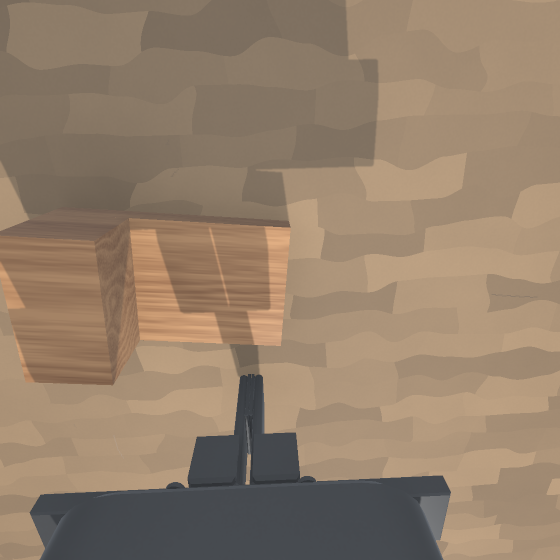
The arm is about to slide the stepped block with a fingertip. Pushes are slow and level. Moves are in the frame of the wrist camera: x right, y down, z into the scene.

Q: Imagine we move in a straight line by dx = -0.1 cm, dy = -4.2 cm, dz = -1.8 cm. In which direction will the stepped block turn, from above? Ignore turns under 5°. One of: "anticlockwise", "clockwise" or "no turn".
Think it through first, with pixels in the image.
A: The push goes from (252, 392) to (246, 292).
In the image, it goes mostly up.
The center of mass is at (134, 287). Projected to the push's height, it's at (141, 279).
The push's line passes right of the center of mass.
Pushing up, right of the center of mass, turns it counterclockwise.
Answer: anticlockwise

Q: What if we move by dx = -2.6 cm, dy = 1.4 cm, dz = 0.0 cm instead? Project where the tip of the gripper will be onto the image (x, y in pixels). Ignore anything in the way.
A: (190, 426)
